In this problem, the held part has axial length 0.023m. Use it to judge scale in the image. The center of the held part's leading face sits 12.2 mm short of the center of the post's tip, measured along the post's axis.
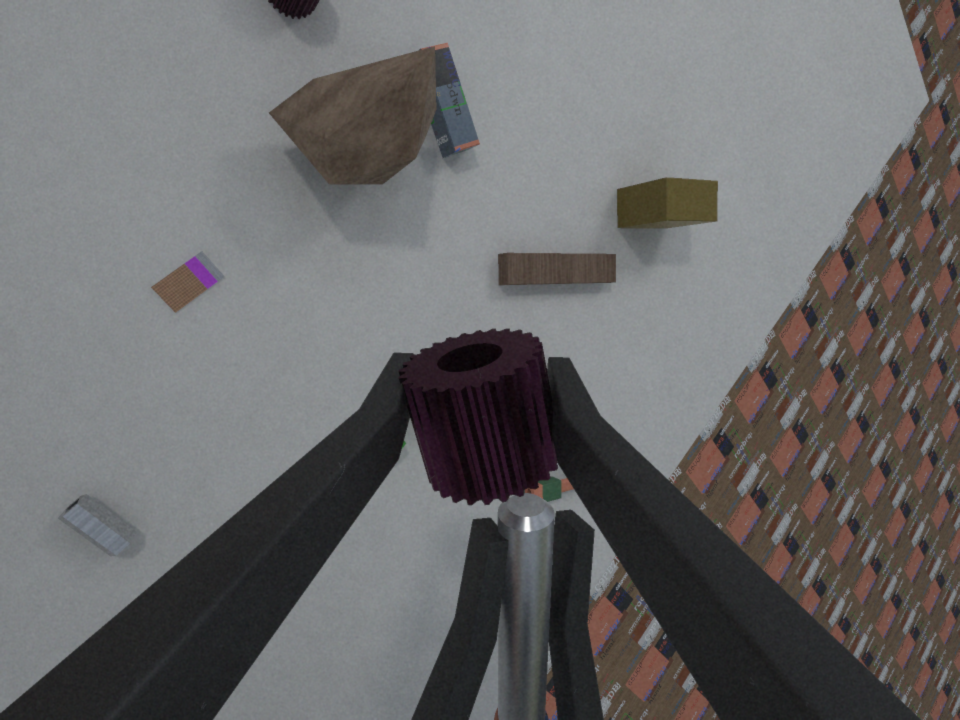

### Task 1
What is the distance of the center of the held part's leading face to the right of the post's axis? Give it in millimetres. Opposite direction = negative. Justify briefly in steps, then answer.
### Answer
Leading end at (494, 461), post at (526, 504)
Gap along the axis ≈ 12.2 mm
Pushed straight on, it lands at (494, 511)
Its miss has a component of 31.5 px to the left
Scale that way ≈ 4.79 px/mm
Offset = 31.5 / 4.79 = 6.6 mm
Answer: -6.6
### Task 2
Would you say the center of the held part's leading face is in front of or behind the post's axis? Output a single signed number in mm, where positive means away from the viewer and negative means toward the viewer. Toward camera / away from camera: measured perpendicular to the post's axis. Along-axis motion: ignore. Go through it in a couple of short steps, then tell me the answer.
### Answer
Leading end at (494, 461), post at (526, 504)
Gap along the axis ≈ 12.2 mm
Pushed straight on, it lands at (494, 511)
Its miss has a component of 7.7 px toward the viewer
Scale that way ≈ 3.04 px/mm
Offset = 7.7 / 3.04 = 2.5 mm
Answer: -2.5
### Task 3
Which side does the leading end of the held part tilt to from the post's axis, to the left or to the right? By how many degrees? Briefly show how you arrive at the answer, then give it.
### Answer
Leading end at (494, 461)
20 mm back along its center line: (473, 371)
If it were straight, that would be at (493, 369)
The difference has a component of 20.8 px to the left
At about 5.39 px/mm, that's 20.8 / 5.39 = 3.9 mm
Its back end leans asin(3.9 / 20) = 11° that way, so its leading end points to the right
Answer: 11 deg right
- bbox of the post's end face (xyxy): [507, 493, 545, 516]
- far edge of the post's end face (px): (525, 493)
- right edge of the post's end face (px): (545, 505)
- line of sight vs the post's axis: 52 deg
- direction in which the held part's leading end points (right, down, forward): [0.21, 0.90, 0.38]
